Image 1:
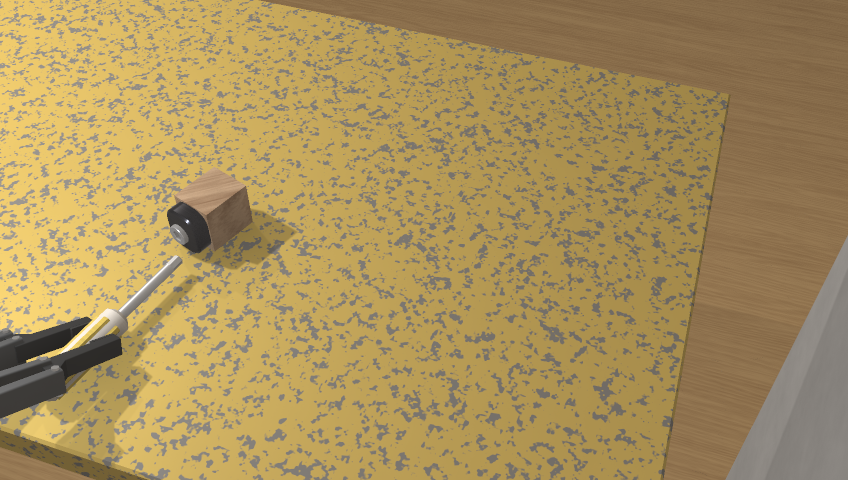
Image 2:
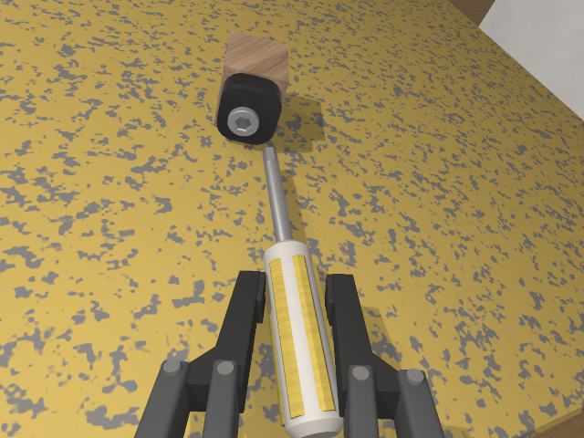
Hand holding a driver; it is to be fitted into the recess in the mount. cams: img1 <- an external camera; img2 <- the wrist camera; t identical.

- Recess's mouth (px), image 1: x=177, y=236
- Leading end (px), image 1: x=179, y=258
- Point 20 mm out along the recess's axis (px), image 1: x=155, y=252
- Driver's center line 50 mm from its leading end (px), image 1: x=130, y=306
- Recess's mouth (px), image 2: x=243, y=124
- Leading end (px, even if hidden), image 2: x=269, y=151
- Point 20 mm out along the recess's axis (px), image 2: x=240, y=149
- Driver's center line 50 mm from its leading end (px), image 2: x=282, y=229
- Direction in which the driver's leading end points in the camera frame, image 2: [-0.15, -0.78, 0.61]
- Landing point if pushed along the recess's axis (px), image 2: x=269, y=136
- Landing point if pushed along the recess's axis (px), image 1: x=192, y=248
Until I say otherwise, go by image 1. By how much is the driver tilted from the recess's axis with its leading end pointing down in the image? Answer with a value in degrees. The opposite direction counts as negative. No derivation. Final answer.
-6
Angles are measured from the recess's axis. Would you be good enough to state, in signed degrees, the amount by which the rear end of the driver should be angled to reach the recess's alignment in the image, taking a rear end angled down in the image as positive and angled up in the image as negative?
-6°
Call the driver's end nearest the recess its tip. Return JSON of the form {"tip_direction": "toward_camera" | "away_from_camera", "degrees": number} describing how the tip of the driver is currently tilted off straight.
{"tip_direction": "away_from_camera", "degrees": 5}
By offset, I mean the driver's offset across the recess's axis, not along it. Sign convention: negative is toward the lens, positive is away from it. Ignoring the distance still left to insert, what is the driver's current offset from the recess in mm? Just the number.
-6.9
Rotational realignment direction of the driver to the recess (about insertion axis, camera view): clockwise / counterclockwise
clockwise
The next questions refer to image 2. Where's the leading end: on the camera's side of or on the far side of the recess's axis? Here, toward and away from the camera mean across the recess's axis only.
Far side
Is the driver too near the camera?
No
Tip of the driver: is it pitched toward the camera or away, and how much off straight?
Toward, 2°
